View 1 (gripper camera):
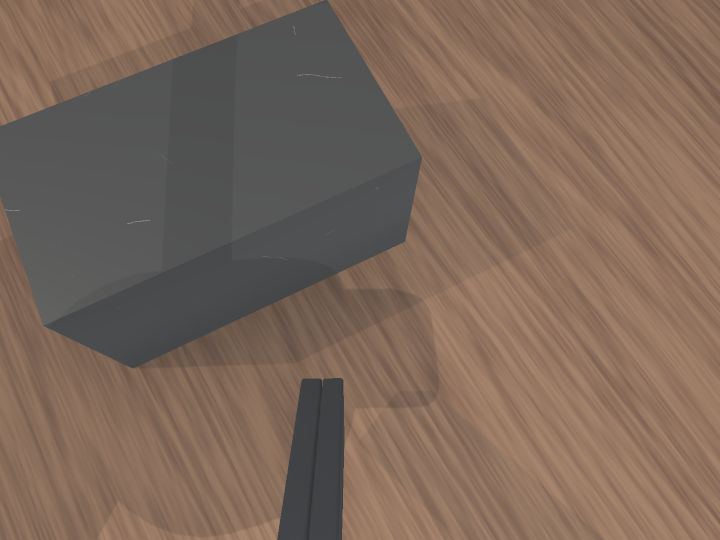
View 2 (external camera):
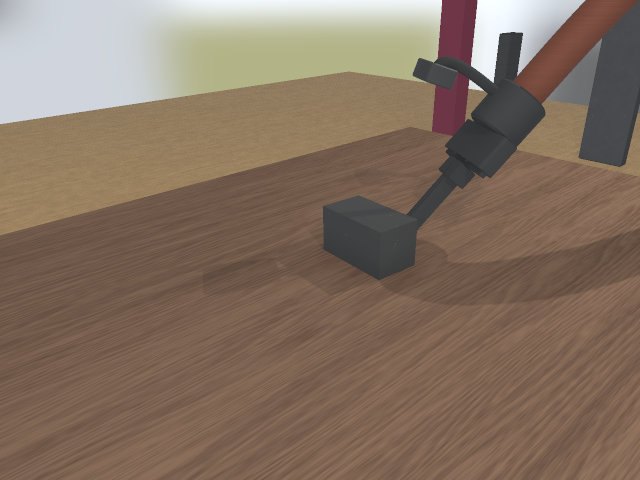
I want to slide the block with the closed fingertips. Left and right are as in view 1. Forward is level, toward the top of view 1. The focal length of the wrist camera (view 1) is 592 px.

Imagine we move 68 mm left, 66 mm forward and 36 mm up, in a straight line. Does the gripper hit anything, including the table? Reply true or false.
true
